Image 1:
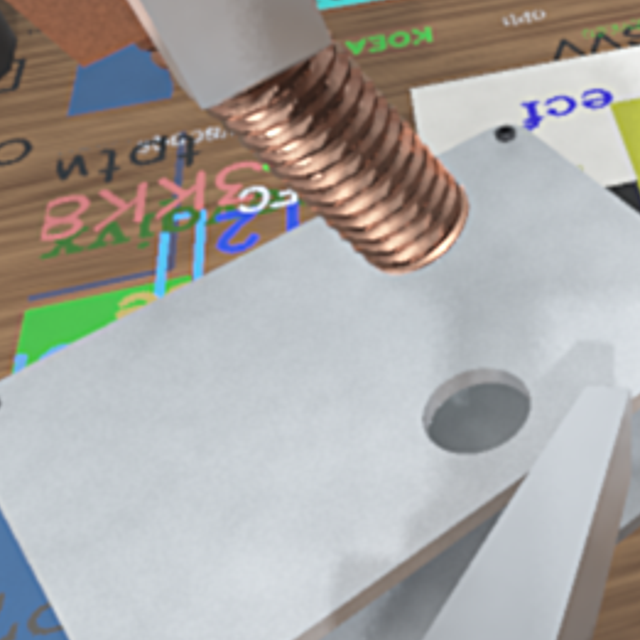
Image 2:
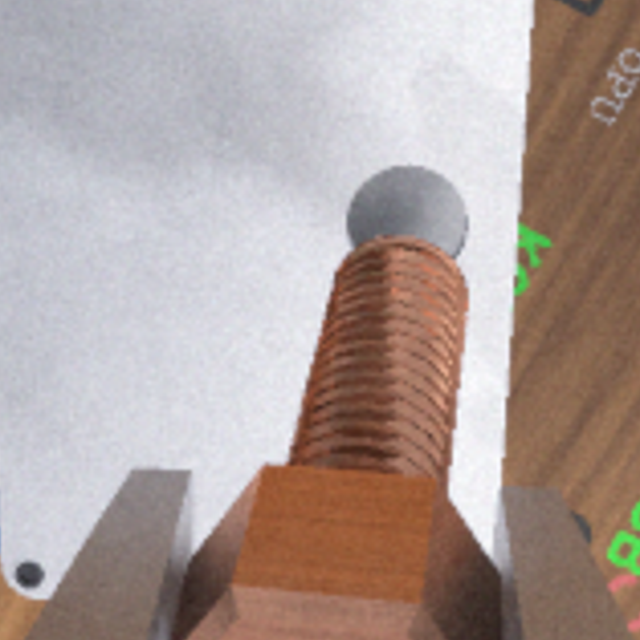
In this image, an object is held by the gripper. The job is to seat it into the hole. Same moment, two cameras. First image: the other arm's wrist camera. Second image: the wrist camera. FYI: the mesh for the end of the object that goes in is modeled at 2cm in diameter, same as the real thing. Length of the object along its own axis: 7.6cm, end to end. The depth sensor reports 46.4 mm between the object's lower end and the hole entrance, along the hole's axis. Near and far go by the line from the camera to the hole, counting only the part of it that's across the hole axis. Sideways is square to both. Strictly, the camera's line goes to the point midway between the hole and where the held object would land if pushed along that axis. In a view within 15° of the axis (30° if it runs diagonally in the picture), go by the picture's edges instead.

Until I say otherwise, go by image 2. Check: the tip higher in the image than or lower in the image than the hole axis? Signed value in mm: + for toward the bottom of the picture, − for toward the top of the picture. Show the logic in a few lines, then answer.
Tip at (400, 291), hole at (407, 225)
Gap along the axis ≈ 46.4 mm
Pushed straight in, it lands at (396, 218)
Its miss has a component of 7.0 px toward the top of the picture
Scale that way ≈ 5.63 px/mm
Offset = 7.0 / 5.63 = 1.2 mm
Answer: -1.2

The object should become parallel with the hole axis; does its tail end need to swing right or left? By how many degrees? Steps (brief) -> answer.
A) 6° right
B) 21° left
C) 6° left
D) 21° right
Tip at (400, 291)
50 mm back along its center line: (356, 536)
If it were straight, that would be at (408, 416)
The difference has a component of 50.9 px left
At about 9.02 px/mm, that's 50.9 / 9.02 = 5.6 mm
Its tail end leans asin(5.6 / 50) = 6° that way, so its tip points right
Answer: A

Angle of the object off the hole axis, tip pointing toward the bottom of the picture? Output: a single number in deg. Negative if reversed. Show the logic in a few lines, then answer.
Tip at (400, 291)
50 mm back along its center line: (356, 536)
If it were straight, that would be at (408, 416)
The difference has a component of 131.0 px toward the bottom of the picture
At about 8.26 px/mm, that's 131.0 / 8.26 = 15.9 mm
Its tail end leans asin(15.9 / 50) = 19° that way, so its tip points toward the top of the picture
Answer: -19
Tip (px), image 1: (419, 227)
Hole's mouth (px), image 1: (476, 409)
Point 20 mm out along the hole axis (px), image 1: (454, 342)
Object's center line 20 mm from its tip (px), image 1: (344, 149)
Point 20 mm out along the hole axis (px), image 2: (409, 253)
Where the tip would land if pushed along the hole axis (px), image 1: (476, 400)
